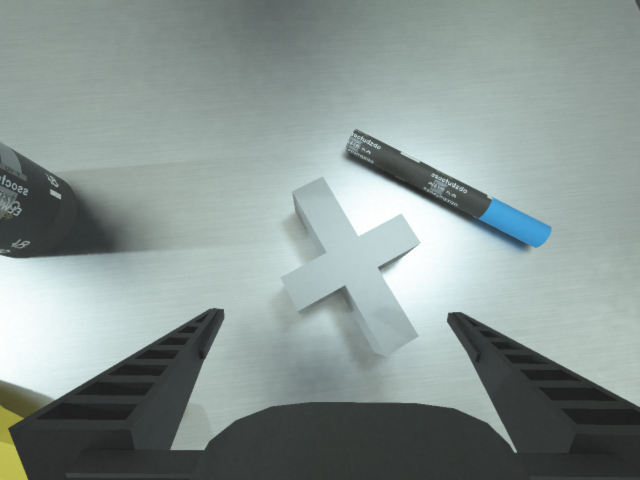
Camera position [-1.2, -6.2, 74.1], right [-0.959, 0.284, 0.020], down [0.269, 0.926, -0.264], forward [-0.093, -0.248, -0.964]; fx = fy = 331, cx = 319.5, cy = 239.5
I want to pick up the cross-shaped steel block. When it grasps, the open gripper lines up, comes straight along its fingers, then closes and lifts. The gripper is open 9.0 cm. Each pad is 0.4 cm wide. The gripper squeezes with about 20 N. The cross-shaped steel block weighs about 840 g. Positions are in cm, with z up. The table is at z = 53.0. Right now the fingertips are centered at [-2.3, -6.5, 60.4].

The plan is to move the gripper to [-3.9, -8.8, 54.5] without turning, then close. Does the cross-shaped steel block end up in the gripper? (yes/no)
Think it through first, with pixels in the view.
Open fingertips: [268, 272] and [419, 275]
Their height above the table: 1.5 cm
Way in: clear.
The fingers overlap it by 2.3 cm from their tips.
Width at the pads: 6.3 cm
Once gripped, the pads press on it about 20° from head-on.
Weight: about 840 g
Center of mass: [348, 265]
The pads can hold that.
Answer: yes
